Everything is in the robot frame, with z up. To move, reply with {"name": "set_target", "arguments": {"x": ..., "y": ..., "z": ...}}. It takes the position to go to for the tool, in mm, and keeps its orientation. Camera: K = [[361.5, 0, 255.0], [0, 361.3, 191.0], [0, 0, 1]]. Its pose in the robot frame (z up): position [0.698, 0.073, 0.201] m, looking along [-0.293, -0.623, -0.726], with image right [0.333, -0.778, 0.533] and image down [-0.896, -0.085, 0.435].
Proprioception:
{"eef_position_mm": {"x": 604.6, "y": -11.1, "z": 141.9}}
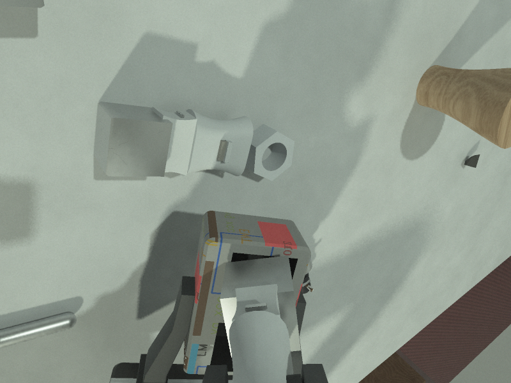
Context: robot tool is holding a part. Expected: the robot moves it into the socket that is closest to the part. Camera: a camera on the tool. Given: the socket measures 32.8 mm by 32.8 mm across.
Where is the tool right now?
{"x": 604.6, "y": -11.1, "z": 141.9}

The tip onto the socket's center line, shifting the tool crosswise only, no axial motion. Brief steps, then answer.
Now at {"x": 604.6, "y": -11.1, "z": 141.9}
Move by {"x": -2.1, "y": -0.4, "z": 0.2}
x: 604.6 - 2.1 = 602.5
y: -11.1 - 0.4 = -11.5
z: 141.9 + 0.2 = 142.1
So: {"name": "set_target", "arguments": {"x": 602.5, "y": -11.5, "z": 142.1}}

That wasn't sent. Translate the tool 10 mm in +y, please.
{"name": "set_target", "arguments": {"x": 604.6, "y": -1.1, "z": 141.9}}
